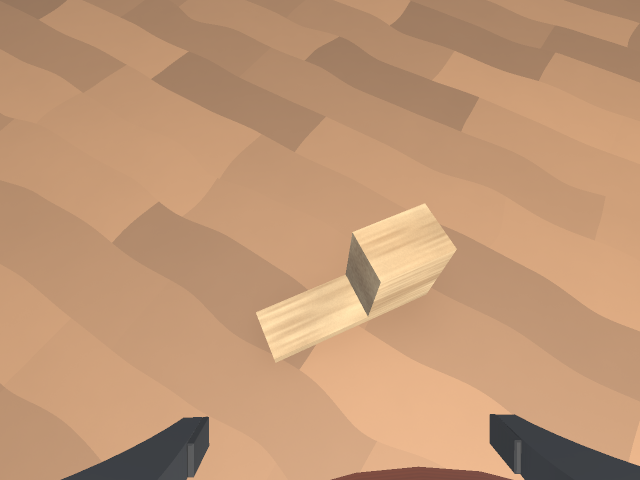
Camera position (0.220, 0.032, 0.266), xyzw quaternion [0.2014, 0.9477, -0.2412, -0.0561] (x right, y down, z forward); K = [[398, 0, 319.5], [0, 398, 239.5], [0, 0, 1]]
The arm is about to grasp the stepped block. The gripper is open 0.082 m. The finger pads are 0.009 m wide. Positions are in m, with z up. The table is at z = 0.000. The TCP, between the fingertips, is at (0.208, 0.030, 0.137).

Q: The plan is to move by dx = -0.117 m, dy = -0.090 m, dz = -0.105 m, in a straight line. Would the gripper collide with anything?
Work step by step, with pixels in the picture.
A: Path of the gripper's tip: (349, 429) to (433, 228)
Height above the table: 0.137 m to 0.032 m
After 0.138 m, a finger hits the stepped block at (354, 245).
Answer: Yes.
